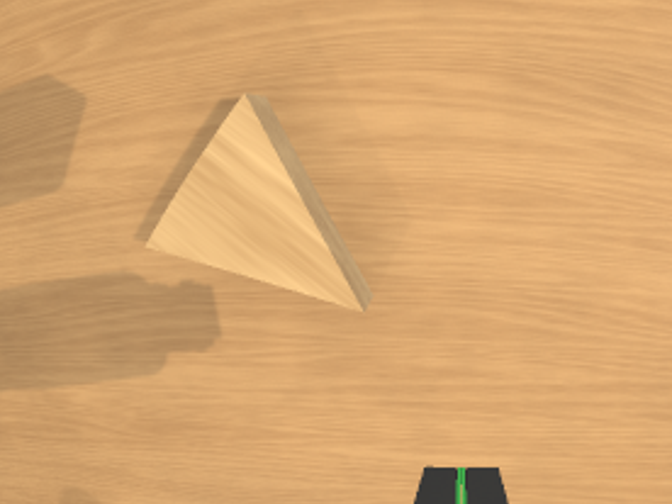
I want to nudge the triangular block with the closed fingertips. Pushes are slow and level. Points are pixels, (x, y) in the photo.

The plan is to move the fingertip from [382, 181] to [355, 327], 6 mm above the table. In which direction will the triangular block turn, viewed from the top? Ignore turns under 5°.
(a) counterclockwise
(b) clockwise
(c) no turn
b
